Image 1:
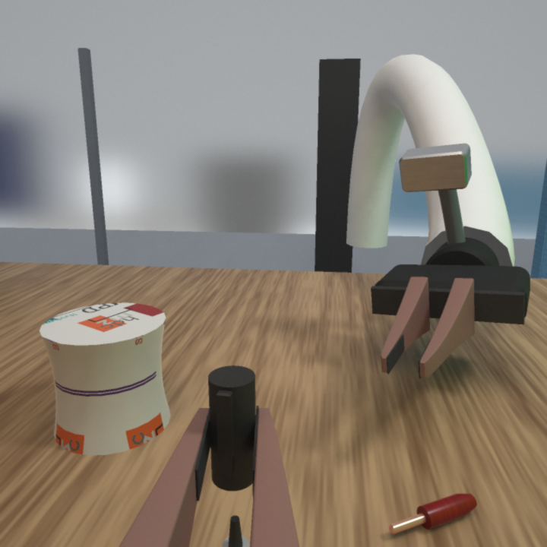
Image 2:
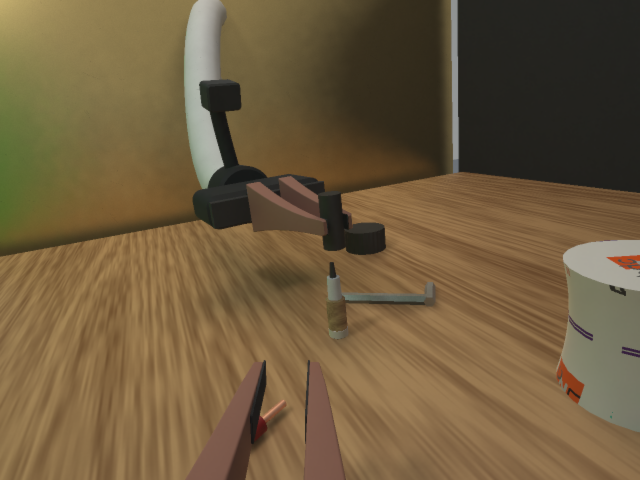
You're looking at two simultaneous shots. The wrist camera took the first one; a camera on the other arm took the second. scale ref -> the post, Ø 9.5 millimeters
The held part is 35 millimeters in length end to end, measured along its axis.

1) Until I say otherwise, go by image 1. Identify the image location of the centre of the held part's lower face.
[234, 476]
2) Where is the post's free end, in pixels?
[234, 518]
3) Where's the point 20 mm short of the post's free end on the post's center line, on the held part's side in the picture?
[233, 463]
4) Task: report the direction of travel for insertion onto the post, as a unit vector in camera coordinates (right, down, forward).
[0.00, 0.97, 0.25]
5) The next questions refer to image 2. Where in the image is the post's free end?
[331, 262]
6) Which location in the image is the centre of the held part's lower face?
[334, 247]
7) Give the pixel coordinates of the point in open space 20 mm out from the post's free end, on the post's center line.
[328, 233]
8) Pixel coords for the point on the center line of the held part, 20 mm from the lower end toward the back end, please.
[331, 217]
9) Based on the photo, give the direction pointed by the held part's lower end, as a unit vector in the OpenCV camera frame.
[0.10, 0.95, 0.29]
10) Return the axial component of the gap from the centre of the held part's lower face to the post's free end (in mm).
11.6 mm
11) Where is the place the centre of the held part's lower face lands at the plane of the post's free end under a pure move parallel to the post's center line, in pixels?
[336, 264]
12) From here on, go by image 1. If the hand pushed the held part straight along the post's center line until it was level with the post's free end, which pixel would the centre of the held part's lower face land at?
[234, 506]
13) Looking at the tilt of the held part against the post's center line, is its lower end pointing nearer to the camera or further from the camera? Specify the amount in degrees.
0.0 deg
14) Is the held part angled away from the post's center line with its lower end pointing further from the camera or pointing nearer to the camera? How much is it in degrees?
0.0 deg
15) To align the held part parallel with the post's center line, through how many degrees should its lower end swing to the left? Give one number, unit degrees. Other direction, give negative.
0.0
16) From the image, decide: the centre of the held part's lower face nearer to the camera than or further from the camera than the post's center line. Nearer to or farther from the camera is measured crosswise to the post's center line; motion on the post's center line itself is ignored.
further
